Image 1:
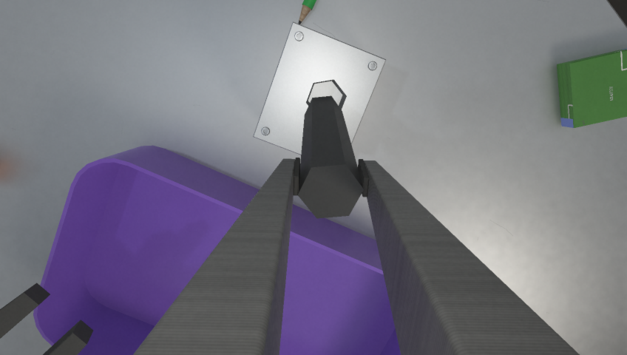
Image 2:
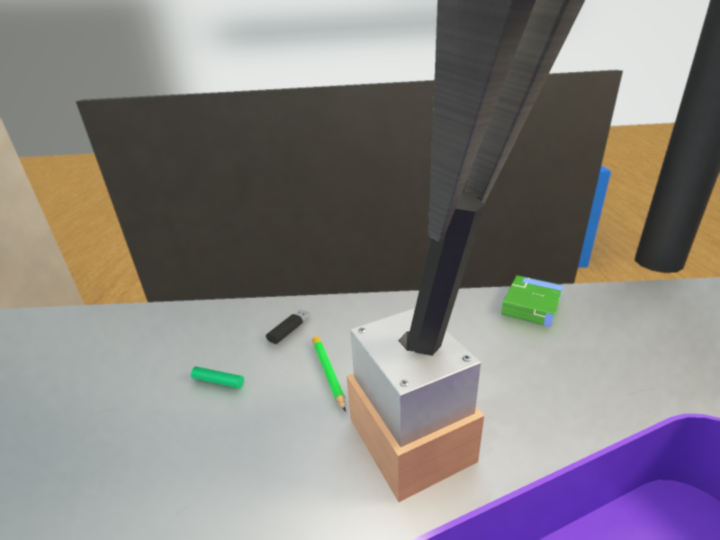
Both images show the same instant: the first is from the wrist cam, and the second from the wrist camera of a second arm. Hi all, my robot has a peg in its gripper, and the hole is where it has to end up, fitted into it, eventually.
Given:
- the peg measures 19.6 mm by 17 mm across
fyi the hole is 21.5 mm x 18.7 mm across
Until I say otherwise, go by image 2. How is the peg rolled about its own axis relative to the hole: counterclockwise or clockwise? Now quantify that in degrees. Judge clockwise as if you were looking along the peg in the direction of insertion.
Clockwise, 4 degrees

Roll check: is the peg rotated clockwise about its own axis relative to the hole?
Yes

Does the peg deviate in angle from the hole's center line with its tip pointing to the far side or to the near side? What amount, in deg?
Far side, 6 degrees

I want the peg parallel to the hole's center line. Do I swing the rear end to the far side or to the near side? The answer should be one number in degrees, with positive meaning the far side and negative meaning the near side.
6

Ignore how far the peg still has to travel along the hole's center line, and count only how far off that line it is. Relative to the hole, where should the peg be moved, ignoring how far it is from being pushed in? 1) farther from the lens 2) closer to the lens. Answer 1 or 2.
1

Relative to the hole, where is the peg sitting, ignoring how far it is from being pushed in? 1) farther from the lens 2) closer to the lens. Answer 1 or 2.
2

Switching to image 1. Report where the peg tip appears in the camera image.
x=323, y=113

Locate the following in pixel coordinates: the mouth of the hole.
x=326, y=99

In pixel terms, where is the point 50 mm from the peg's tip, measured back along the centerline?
x=326, y=145

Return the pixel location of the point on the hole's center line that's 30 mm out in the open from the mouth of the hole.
x=327, y=101

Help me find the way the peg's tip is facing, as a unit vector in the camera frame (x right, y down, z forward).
[0.00, -0.41, 0.91]

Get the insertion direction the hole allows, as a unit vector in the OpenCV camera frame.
[0.02, -0.23, 0.97]

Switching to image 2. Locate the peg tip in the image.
x=424, y=343

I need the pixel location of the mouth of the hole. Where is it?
x=416, y=340

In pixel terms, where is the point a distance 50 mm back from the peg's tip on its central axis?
x=443, y=274

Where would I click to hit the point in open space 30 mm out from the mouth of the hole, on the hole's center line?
x=416, y=298

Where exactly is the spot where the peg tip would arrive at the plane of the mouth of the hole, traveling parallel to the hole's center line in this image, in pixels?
x=424, y=347

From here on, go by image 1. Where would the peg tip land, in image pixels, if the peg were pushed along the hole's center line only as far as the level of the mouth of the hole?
x=323, y=112

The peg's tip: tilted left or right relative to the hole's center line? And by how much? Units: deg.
Left, 1 degree

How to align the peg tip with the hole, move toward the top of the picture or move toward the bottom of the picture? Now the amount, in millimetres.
Up, 6.9 mm

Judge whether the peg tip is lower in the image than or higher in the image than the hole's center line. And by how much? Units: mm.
Lower, 6.9 mm
